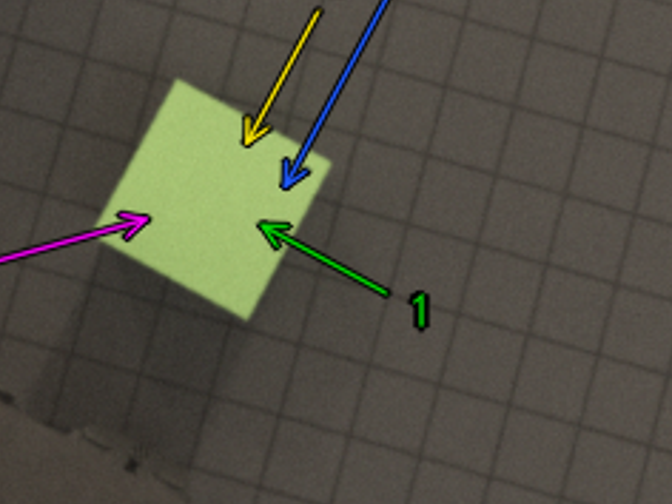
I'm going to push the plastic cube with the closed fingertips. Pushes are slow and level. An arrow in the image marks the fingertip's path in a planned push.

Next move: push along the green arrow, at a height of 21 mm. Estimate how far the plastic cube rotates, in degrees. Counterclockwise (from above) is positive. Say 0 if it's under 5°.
0
